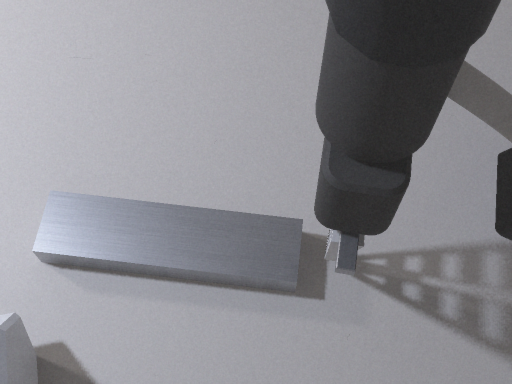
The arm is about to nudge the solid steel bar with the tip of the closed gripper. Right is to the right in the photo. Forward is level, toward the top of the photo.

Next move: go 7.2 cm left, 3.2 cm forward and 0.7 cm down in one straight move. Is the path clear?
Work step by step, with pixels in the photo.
Path of the gripper's tip: [332, 252] to [218, 211]
Height above the table: 1.4 cm to 0.7 cm
After 1.6 cm, a finger hits the solid steel bar at [300, 247].
Answer: No
